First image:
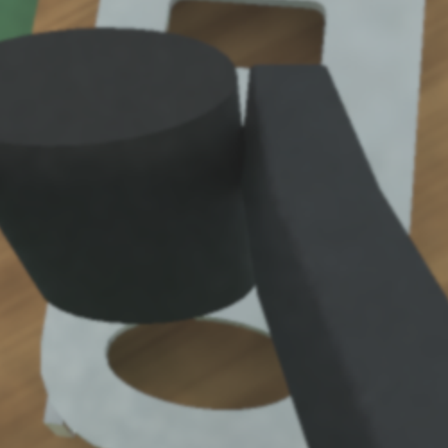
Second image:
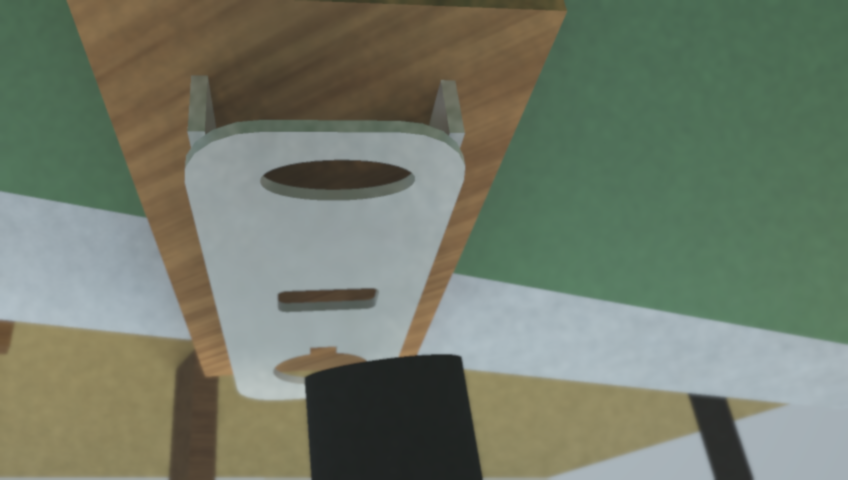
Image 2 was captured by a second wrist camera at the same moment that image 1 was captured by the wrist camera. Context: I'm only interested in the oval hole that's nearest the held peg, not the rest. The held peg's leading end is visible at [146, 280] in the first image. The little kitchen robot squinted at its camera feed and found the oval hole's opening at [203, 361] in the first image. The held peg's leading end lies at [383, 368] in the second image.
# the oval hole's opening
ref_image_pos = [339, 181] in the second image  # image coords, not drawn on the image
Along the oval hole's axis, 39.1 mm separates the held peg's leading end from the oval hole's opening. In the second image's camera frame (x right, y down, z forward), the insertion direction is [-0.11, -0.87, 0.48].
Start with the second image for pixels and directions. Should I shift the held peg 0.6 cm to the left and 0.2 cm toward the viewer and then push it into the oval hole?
No. Tilt the held peg's tail end 2° toward the viewer, pivoting on its leading end. Roll it 9° clockwise, as seen from its tail end. Then make that move, and guide it straight in.
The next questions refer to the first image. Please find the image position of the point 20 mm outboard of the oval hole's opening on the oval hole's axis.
[197, 331]
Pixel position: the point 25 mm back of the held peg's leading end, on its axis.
[120, 208]
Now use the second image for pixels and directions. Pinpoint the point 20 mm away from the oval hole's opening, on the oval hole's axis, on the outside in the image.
[345, 269]
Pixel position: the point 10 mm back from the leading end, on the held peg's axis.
[390, 425]
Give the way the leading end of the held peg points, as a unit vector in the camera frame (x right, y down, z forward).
[-0.14, -0.88, 0.45]
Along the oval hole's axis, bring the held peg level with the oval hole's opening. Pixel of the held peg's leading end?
[366, 184]
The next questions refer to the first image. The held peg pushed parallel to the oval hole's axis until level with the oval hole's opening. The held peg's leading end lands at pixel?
[167, 349]
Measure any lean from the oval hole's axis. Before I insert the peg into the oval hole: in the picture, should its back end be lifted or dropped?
Dropped
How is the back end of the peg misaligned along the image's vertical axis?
Tilted up
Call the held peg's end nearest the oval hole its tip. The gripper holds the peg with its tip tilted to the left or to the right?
The tip is tilted to the right.
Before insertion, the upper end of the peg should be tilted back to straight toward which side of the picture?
Right
